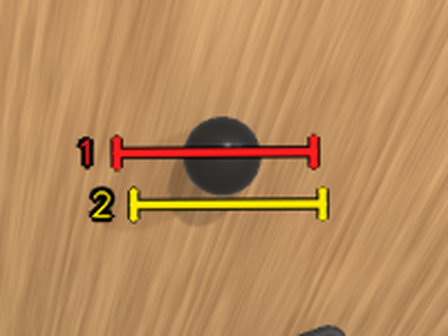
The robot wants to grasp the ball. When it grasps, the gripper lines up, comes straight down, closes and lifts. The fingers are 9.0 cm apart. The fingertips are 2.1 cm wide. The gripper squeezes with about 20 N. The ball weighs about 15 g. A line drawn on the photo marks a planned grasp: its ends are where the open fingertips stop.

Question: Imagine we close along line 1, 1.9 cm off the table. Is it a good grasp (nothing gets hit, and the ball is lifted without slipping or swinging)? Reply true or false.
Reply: true
